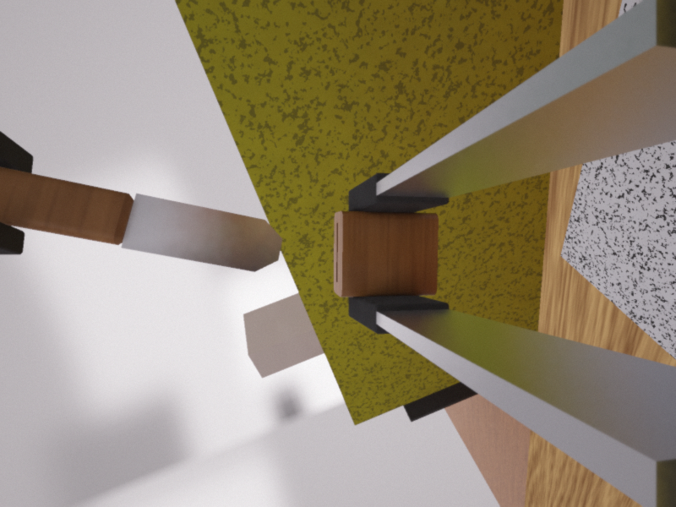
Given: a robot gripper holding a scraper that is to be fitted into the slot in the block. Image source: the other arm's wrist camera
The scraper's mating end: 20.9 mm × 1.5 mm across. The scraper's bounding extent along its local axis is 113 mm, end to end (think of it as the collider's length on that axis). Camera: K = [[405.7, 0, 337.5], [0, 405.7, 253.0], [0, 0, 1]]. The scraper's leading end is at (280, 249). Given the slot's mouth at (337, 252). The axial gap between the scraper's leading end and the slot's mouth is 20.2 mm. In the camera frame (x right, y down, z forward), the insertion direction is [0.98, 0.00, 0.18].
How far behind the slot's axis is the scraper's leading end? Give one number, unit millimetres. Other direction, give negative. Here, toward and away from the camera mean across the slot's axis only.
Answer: 12
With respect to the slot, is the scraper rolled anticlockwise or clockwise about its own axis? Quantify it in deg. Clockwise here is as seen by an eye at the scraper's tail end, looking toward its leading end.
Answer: 13.5° anticlockwise
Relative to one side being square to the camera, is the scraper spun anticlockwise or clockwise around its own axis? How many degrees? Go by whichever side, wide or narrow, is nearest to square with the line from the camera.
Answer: 11.7° anticlockwise
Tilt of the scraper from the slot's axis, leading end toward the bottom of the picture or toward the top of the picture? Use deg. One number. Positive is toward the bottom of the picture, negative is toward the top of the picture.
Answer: 10.9
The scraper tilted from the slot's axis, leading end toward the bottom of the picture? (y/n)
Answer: Yes
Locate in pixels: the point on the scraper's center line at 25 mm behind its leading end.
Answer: (214, 237)
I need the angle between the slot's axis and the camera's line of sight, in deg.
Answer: 79.7
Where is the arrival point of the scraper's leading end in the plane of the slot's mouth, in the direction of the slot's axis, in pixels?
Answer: (331, 250)
